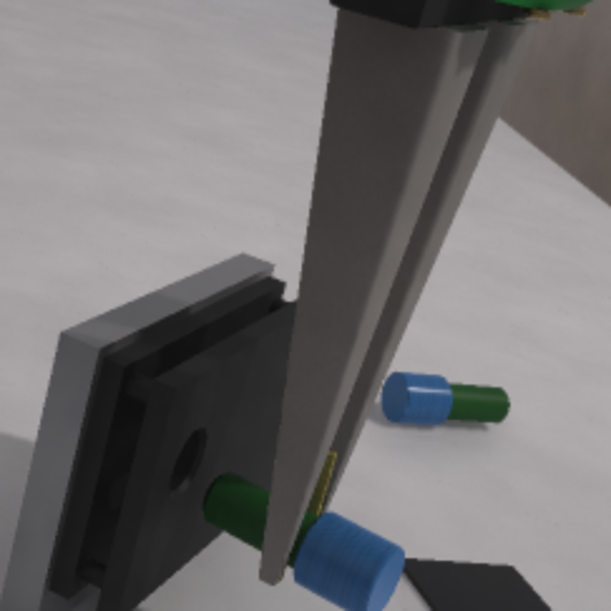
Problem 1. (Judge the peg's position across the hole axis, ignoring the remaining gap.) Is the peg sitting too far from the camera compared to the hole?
Yes
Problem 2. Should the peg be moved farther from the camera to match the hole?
No
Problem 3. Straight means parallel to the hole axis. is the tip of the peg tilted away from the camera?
yes
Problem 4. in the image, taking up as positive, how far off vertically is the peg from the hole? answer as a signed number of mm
-3.9 mm
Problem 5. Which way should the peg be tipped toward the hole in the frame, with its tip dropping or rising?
dropping
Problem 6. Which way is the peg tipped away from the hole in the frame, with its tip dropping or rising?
rising
